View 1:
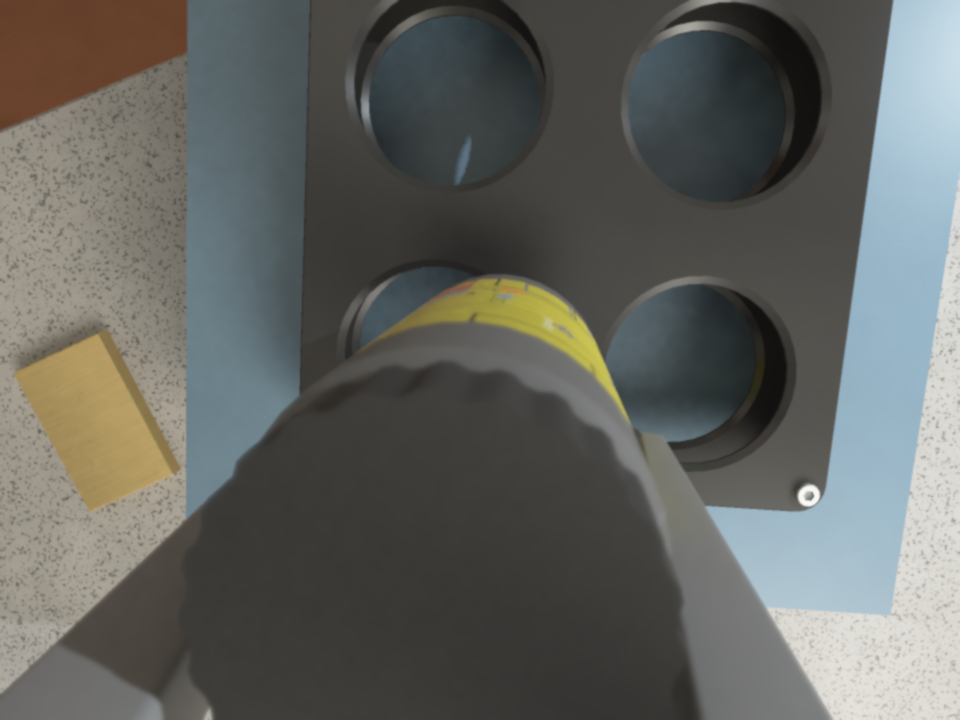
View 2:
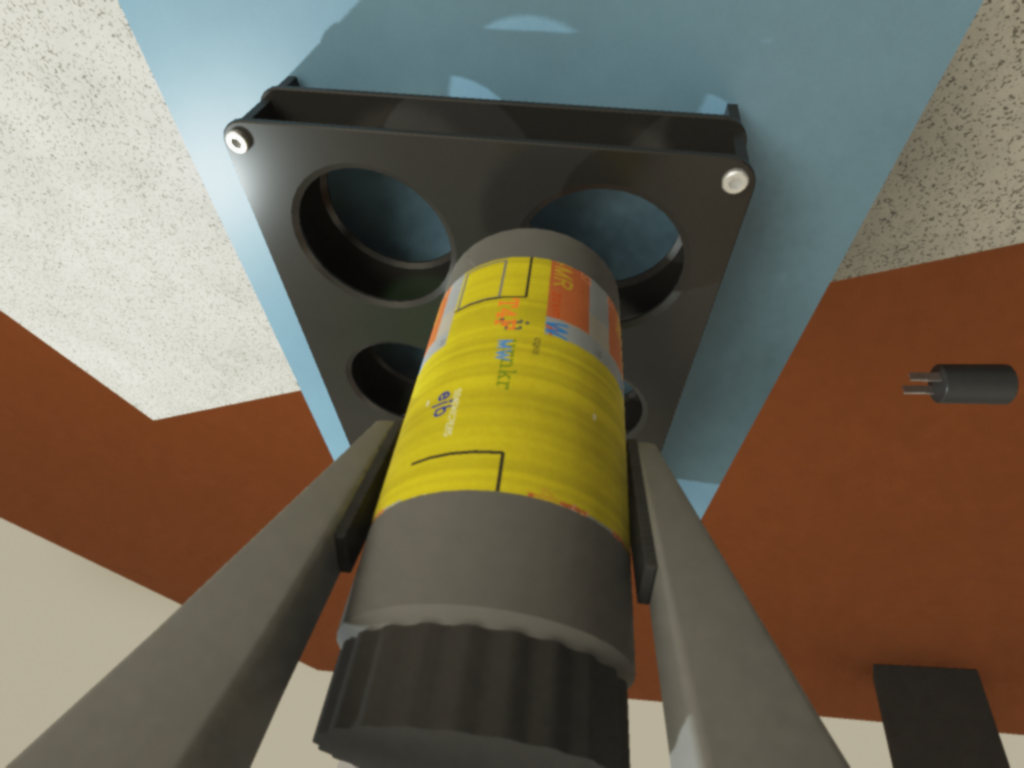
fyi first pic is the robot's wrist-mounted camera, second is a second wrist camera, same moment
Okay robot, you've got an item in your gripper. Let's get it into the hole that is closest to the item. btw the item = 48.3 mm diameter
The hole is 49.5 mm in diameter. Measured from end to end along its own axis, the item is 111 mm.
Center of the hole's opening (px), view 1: (434, 359)
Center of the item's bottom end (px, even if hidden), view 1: (499, 372)
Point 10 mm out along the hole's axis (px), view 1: (431, 364)
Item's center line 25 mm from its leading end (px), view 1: (492, 398)
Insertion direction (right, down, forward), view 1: [0.02, -0.14, 0.99]
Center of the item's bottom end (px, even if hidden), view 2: (532, 300)
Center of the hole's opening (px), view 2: (598, 266)
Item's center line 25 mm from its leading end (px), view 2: (524, 361)
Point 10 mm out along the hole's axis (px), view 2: (595, 287)
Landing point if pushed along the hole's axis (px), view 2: (541, 261)
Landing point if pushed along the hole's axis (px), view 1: (498, 361)
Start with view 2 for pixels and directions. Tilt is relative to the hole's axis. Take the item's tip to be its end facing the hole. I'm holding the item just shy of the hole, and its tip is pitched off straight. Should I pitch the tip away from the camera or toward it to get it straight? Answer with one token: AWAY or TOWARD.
TOWARD
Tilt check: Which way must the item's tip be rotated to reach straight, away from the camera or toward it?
The tip must be rotated 4° toward the camera.
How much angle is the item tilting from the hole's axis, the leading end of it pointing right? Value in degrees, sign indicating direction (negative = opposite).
-4
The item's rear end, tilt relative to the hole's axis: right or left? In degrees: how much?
4 deg right
